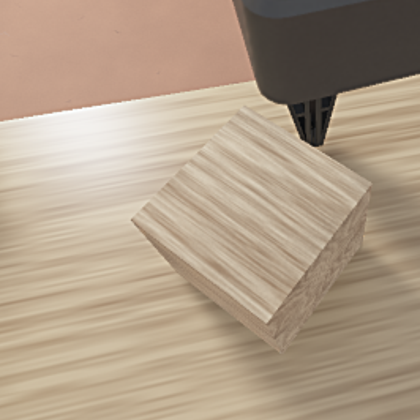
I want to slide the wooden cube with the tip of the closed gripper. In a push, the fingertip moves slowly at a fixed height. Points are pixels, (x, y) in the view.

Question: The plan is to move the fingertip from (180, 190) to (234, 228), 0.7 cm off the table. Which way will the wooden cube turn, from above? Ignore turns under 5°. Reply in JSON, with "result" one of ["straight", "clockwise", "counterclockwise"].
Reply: {"result": "straight"}
